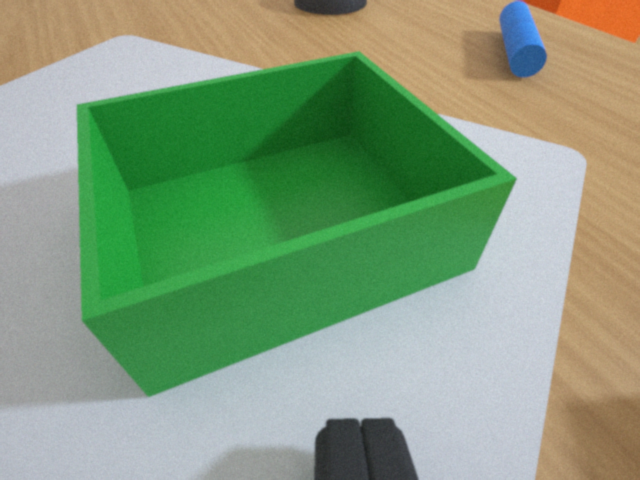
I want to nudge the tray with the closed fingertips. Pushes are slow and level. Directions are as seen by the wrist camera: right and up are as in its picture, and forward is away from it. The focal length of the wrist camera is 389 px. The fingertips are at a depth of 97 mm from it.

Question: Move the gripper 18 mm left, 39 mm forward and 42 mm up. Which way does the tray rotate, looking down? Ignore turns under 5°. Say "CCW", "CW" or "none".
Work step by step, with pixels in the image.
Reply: The push goes from (359, 444) to (298, 265).
In the image, it goes mostly up.
The center of mass is at (277, 199). Projected to the push's height, it's at (278, 209).
The push's line passes through the center of mass.
Pushing up, through the center of mass, slides it with almost no turn.
Answer: none

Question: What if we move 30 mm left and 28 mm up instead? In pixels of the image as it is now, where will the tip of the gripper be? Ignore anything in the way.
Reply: (239, 334)
